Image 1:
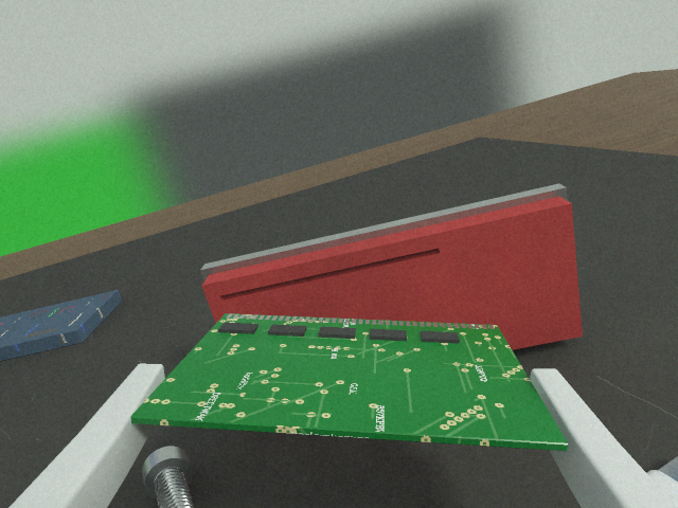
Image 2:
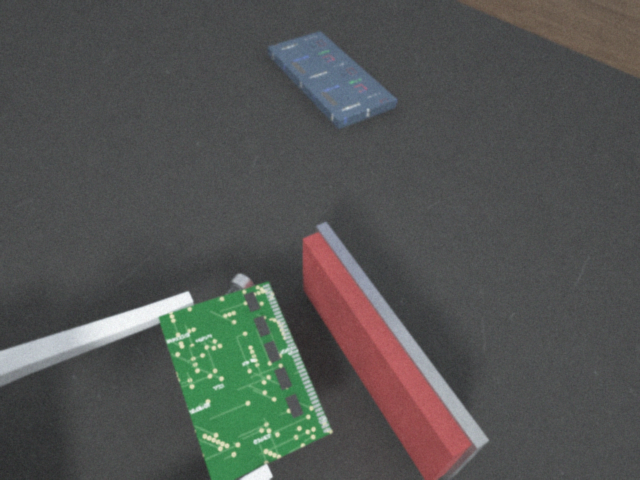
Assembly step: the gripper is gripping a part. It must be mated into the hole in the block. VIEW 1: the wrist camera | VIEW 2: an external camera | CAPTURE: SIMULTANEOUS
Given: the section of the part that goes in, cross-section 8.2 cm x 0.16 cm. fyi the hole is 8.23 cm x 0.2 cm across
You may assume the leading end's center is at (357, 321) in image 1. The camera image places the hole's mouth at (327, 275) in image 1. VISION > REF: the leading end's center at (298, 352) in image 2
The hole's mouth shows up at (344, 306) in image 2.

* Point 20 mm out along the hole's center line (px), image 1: (325, 298)
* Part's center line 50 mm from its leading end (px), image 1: (344, 410)
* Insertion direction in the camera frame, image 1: [0.02, -0.35, 0.94]
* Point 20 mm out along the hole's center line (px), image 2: (311, 323)
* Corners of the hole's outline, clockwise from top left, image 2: (308, 253), (386, 367), (386, 369), (308, 255)
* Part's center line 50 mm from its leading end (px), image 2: (201, 390)
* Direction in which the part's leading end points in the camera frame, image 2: [0.88, -0.26, 0.40]
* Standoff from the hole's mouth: 33 mm
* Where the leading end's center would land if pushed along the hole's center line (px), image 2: (353, 324)
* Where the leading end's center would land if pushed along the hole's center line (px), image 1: (356, 278)
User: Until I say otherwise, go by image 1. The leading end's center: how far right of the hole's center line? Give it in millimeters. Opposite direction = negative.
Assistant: +10
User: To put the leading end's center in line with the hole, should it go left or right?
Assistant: Left
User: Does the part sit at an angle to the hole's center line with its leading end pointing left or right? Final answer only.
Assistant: Right
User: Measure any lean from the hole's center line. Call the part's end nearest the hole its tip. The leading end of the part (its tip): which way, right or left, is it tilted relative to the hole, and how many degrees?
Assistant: Right, 4°
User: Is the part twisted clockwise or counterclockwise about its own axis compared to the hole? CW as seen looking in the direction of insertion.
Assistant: Clockwise
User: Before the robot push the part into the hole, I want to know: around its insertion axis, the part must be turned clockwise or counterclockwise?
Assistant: Counterclockwise
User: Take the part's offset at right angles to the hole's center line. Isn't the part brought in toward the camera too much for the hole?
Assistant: No
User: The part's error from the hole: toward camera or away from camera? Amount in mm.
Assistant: Away from camera, 1 mm.
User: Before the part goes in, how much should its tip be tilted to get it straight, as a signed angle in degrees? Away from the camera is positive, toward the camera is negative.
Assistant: -7°
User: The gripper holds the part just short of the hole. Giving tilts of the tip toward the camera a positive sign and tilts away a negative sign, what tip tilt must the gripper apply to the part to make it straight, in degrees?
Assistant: +7°
